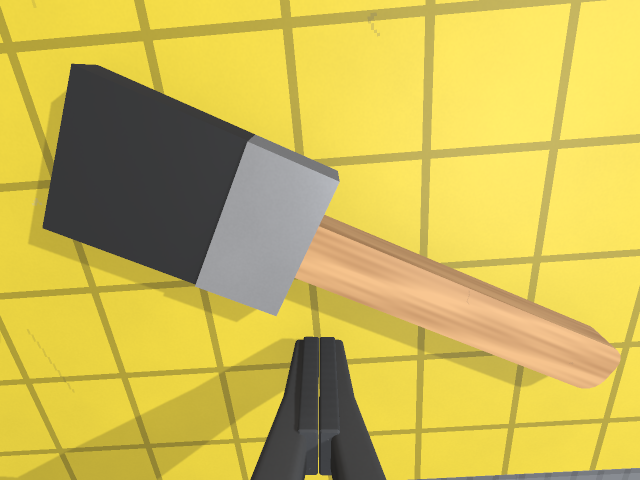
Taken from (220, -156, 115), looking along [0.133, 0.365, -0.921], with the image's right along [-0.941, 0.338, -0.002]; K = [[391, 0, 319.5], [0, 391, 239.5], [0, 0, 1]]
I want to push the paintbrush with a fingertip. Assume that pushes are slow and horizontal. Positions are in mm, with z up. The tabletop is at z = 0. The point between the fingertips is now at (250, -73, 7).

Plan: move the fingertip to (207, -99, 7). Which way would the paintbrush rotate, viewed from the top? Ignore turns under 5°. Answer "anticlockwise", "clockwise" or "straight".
anticlockwise
